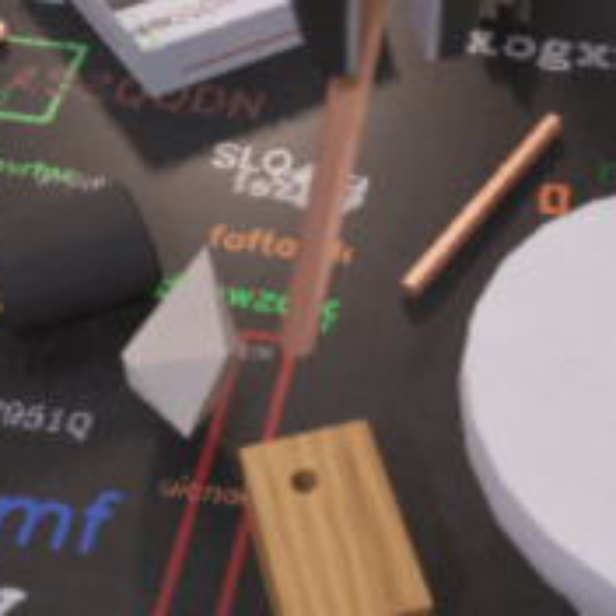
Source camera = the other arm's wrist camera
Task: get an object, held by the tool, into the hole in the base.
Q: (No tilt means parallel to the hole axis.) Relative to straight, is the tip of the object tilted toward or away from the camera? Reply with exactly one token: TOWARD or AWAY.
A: TOWARD

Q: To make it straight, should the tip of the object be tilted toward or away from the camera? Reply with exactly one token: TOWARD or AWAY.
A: AWAY

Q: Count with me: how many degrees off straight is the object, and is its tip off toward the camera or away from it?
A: 17 degrees, toward the camera.

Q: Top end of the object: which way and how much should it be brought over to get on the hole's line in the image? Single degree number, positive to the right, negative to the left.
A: -13°

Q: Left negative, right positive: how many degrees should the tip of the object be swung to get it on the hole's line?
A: 13°
